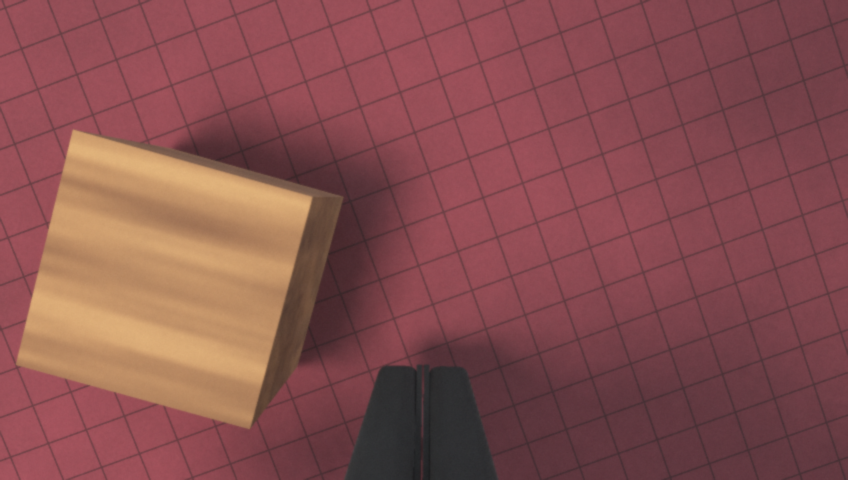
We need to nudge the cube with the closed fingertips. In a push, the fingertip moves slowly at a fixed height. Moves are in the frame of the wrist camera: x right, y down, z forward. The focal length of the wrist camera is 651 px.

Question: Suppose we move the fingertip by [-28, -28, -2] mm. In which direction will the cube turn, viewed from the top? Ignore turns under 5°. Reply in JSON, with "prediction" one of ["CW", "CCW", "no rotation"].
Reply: {"prediction": "CCW"}

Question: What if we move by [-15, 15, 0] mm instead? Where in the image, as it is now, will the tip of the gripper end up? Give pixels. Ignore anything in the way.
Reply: [343, 457]
